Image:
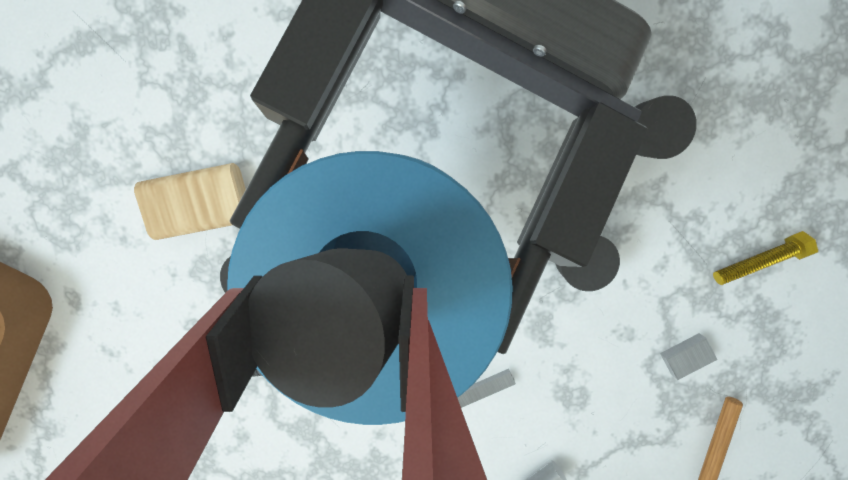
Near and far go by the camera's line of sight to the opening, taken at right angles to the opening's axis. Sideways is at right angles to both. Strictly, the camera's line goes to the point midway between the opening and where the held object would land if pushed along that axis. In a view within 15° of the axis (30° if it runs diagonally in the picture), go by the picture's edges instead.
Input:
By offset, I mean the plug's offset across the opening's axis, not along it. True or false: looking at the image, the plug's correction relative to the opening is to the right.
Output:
False

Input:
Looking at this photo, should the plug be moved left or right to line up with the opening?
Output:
It should be moved left.

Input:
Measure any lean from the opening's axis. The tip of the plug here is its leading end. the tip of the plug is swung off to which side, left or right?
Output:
right
